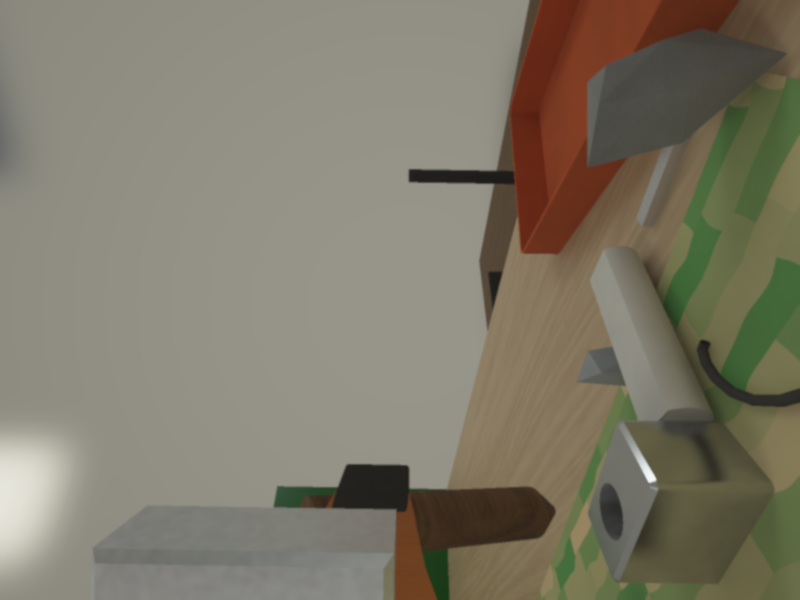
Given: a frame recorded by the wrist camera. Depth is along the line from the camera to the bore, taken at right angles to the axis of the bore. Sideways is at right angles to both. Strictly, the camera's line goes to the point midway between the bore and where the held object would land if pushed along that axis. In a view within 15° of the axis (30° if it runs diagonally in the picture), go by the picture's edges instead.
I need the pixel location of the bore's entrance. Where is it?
(610, 510)
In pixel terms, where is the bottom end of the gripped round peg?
(551, 510)
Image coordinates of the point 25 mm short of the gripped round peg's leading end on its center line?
(499, 514)
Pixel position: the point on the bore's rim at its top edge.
(606, 482)
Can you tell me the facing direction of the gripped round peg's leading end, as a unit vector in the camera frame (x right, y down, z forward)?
[0.88, 0.15, 0.46]
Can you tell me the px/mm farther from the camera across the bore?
1.1
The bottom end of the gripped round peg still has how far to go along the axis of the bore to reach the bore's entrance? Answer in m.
0.022 m
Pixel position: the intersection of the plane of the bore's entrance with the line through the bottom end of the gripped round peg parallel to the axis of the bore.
(611, 511)
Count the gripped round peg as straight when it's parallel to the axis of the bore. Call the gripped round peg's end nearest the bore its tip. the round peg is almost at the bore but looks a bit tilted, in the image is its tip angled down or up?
its tip is angled up.
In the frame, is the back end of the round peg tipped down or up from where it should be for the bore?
down
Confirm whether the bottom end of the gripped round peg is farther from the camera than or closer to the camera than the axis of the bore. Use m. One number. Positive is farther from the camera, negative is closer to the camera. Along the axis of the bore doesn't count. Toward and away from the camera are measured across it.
-0.001
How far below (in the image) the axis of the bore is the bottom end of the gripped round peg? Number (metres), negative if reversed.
0.000
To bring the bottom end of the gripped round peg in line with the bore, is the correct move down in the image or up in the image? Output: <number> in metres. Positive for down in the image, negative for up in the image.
0.000
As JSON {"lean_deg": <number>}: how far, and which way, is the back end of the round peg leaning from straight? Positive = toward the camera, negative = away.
{"lean_deg": 28}
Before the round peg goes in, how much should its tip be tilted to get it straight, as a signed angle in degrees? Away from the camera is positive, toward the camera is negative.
-28°
